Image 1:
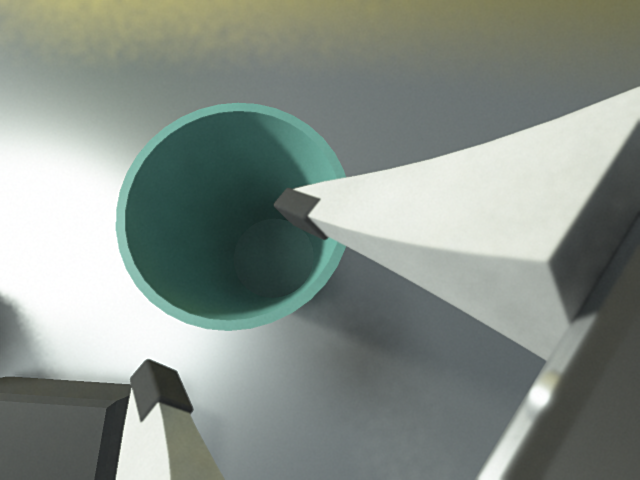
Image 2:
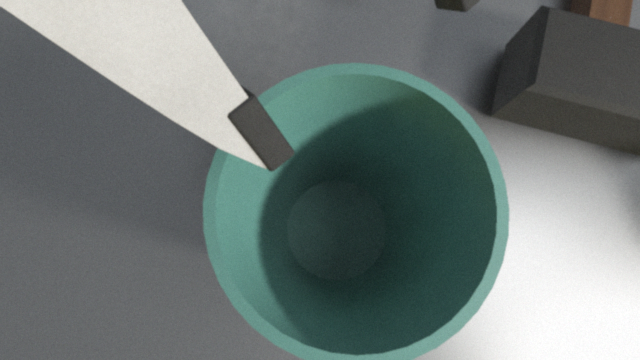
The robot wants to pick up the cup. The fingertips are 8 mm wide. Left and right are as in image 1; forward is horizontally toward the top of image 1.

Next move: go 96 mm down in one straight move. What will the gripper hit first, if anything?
The cup
